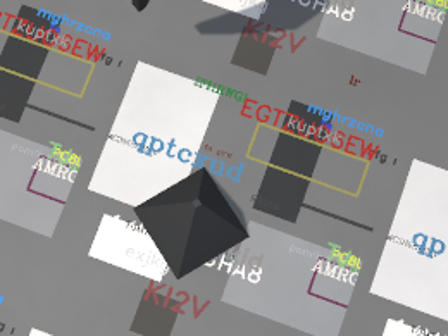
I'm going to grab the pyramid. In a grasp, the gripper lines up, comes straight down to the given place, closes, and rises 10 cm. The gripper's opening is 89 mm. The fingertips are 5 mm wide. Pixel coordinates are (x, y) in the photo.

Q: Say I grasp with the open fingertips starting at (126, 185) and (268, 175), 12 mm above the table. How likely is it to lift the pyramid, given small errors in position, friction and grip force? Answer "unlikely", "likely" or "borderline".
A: unlikely
